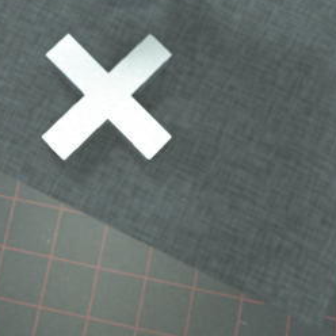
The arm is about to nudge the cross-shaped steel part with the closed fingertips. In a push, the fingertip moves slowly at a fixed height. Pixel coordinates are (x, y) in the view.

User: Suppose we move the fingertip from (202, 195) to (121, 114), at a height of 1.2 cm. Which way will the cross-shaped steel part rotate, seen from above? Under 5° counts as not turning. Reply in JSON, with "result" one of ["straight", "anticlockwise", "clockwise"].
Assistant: {"result": "straight"}
